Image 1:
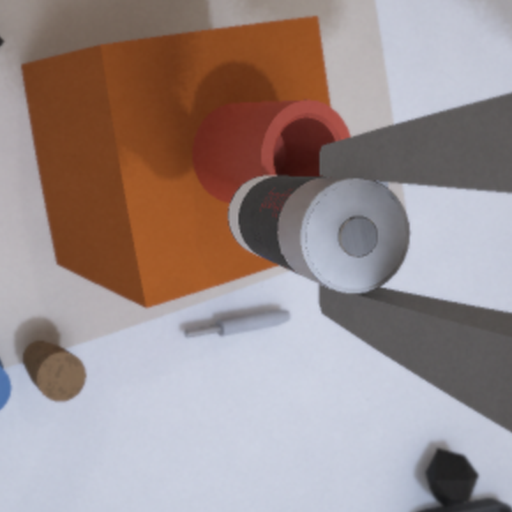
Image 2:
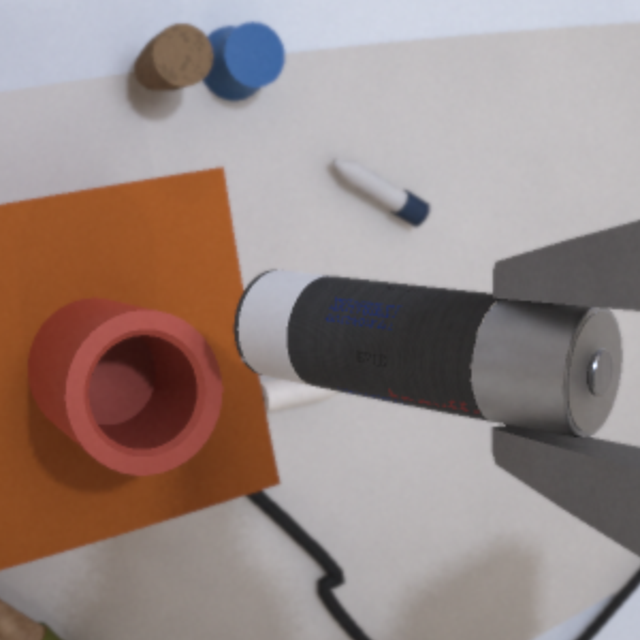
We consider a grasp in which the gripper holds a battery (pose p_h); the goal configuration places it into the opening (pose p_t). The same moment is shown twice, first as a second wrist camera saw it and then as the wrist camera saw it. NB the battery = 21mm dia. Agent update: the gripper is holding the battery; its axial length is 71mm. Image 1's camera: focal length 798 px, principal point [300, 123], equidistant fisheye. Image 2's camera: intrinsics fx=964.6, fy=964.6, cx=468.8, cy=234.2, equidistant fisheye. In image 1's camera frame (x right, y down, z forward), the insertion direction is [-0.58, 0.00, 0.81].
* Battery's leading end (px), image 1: [267, 215]
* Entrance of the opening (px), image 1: [309, 157]
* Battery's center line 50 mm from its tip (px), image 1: [323, 228]
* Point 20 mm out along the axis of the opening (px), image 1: [353, 160]
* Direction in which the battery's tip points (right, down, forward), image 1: [-0.27, 0.06, 0.96]
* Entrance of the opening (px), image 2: [146, 393]
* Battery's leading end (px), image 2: [271, 322]
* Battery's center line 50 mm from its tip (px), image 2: [487, 356]
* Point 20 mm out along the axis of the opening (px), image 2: [179, 410]
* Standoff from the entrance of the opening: 11.9 mm
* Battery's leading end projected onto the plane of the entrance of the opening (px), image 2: [247, 318]
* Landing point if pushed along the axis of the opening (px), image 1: [243, 211]
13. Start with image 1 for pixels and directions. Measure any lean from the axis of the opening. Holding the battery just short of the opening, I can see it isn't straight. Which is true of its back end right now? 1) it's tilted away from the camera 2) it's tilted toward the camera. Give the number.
2
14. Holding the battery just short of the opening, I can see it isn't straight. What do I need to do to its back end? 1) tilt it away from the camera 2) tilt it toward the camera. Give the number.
1
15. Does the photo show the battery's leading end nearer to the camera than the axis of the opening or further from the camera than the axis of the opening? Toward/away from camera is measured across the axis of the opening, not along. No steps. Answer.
Nearer
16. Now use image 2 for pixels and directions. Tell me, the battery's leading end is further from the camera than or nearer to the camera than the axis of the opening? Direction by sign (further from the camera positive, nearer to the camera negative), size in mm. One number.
16.5
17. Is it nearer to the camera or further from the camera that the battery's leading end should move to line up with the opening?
Nearer
